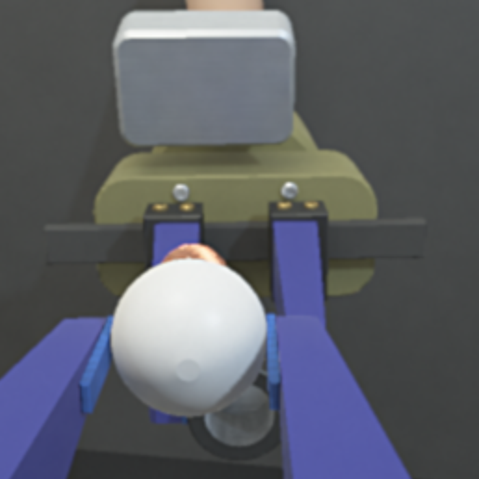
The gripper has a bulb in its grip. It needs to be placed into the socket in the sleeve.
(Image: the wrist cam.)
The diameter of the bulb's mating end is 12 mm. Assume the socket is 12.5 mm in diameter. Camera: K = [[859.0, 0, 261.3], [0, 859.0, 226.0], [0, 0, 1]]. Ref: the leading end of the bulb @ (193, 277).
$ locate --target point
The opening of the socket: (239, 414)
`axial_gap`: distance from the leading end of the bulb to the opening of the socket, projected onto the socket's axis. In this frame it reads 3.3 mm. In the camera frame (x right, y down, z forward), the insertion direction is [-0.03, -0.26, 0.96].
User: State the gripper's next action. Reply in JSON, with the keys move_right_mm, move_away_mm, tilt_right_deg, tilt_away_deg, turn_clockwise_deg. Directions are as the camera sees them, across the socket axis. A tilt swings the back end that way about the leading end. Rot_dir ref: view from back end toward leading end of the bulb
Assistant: {"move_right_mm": 9.1, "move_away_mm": 26.9, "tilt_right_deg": -2, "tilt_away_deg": -1, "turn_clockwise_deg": 0}
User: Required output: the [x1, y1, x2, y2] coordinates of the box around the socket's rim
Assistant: [205, 383, 273, 445]
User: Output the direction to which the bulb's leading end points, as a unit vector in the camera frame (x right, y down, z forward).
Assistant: [-0.06, -0.27, 0.96]
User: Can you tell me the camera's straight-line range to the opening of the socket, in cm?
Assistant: 15.9 cm
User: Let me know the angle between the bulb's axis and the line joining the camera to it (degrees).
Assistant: 19
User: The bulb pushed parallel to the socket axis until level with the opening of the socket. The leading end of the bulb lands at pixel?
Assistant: (193, 270)
